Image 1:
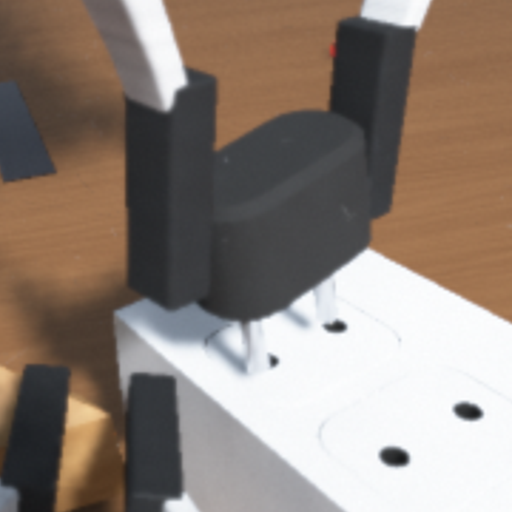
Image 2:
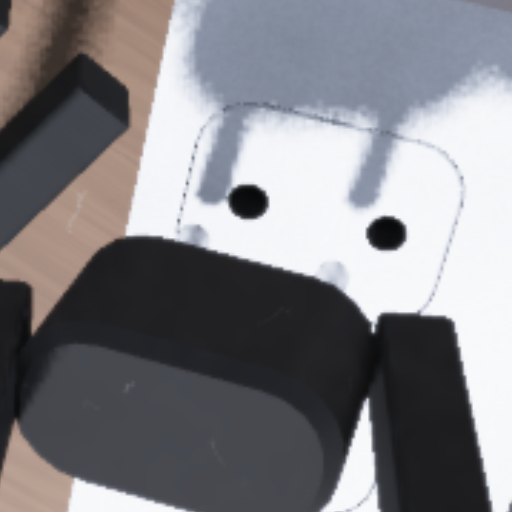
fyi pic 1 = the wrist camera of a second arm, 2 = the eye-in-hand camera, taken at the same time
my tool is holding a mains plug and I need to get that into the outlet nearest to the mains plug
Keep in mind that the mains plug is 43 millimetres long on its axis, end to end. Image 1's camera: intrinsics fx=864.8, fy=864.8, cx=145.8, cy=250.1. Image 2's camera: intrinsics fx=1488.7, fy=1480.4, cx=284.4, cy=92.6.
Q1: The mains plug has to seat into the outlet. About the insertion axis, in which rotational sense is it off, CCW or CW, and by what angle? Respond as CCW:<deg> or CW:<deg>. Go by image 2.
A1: CCW:3.3
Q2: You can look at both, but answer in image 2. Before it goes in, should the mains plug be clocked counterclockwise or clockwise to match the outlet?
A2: clockwise
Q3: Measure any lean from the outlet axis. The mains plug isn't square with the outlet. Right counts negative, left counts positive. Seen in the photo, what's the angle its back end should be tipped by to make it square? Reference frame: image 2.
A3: -9.1°
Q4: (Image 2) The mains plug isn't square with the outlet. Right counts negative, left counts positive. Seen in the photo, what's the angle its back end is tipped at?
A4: 9.1°
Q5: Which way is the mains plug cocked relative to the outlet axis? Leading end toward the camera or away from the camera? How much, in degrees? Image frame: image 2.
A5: Away, 1.3°
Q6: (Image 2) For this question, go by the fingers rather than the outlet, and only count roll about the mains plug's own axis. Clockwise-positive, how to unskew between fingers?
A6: -3.7°
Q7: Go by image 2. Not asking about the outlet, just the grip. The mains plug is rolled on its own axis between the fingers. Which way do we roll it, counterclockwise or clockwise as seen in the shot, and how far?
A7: Counterclockwise, 3.7°
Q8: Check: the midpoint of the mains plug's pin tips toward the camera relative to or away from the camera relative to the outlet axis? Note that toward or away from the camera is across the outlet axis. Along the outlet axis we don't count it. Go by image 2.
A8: Away
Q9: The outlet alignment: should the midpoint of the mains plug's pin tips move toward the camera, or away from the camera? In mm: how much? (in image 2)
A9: Toward, 3.6 mm
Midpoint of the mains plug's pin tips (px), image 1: (293, 342)
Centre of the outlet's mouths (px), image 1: (301, 343)
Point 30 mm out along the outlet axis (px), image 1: (304, 215)
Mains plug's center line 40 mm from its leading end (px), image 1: (268, 168)
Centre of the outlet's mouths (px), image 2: (317, 217)
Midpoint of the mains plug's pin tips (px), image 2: (264, 254)
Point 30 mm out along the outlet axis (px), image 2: (305, 340)
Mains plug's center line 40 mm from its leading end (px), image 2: (176, 422)
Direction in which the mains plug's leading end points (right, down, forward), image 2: [0.22, -0.35, 0.91]
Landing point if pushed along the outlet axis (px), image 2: (267, 234)
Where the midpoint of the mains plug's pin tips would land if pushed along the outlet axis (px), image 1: (293, 364)
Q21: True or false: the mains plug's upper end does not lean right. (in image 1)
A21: true
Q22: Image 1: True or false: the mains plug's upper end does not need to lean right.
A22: false
